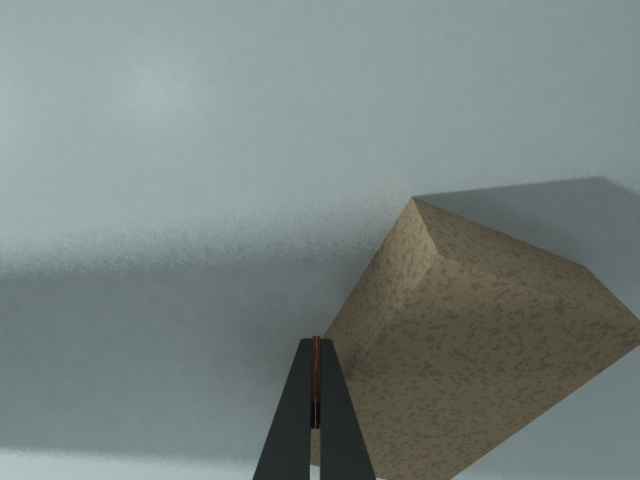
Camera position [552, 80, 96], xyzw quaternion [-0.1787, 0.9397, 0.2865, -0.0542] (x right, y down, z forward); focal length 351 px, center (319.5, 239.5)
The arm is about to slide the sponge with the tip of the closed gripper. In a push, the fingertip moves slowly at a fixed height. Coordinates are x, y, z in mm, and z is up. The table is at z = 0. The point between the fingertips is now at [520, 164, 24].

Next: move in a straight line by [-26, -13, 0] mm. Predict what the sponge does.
It slides, and turns clockwise by about 15° (seen from above).

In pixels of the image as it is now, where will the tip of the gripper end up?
[409, 343]
